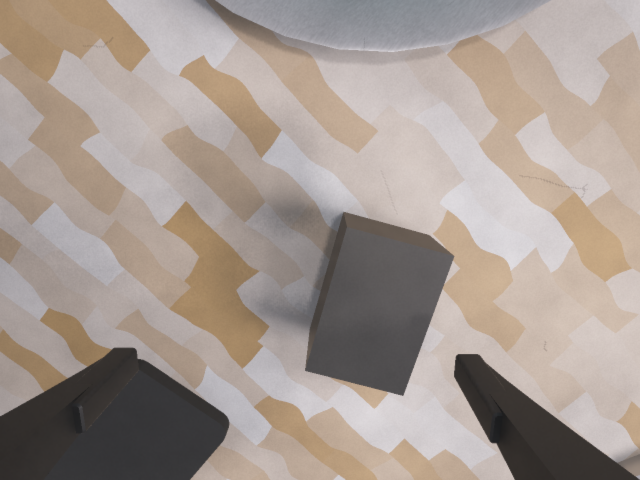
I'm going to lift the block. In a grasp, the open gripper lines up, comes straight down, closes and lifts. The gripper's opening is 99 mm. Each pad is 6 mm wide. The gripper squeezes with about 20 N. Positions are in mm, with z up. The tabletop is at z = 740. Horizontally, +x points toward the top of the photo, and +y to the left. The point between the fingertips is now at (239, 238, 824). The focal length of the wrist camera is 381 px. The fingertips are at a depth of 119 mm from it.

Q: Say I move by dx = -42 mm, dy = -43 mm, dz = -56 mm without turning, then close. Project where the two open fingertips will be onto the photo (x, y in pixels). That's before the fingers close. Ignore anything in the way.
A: (292, 378) and (499, 382)

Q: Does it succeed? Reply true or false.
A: false

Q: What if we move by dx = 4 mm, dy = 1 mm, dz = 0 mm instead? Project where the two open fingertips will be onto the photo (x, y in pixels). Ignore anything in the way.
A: (135, 349) and (453, 355)

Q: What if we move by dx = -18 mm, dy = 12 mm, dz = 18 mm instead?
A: (75, 450) and (427, 459)

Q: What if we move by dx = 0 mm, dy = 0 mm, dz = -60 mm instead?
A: (201, 291) and (412, 294)
